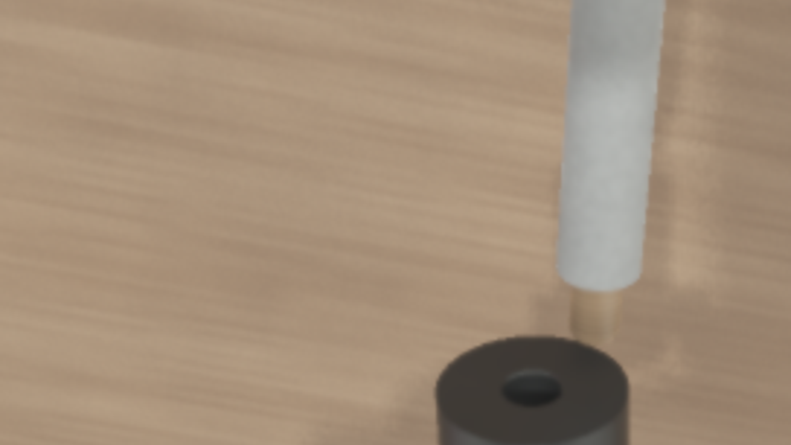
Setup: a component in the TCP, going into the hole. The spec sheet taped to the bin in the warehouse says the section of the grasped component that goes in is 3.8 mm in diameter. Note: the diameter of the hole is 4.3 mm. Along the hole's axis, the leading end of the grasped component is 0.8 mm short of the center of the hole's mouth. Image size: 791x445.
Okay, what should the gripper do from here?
Tilt the component's rear end 4° to the left, pivoting on its tip. Move the component 5 mm to the left and 6 mm nearer to the camera. Then guide it straight in.
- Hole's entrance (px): (532, 388)
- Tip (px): (593, 333)
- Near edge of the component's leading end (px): (594, 345)
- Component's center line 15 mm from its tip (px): (607, 149)
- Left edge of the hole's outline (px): (502, 388)
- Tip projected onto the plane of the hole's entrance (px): (593, 342)
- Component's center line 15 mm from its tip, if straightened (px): (592, 149)
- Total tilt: 4°
